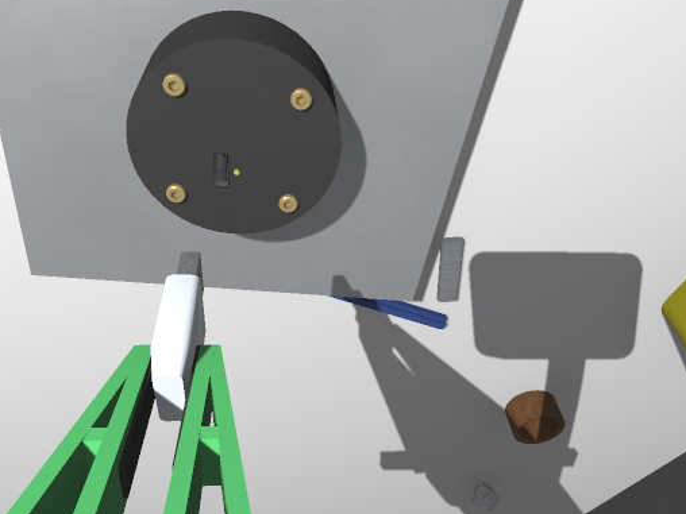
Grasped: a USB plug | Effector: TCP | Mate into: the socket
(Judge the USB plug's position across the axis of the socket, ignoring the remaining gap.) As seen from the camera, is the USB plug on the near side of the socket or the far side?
near

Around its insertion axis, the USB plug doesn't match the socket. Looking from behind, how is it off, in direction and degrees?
Counter-clockwise by 4.9°

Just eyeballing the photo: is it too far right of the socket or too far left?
It's too far left.

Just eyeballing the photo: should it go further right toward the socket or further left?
It should go further right.

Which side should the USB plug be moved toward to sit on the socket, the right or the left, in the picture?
right
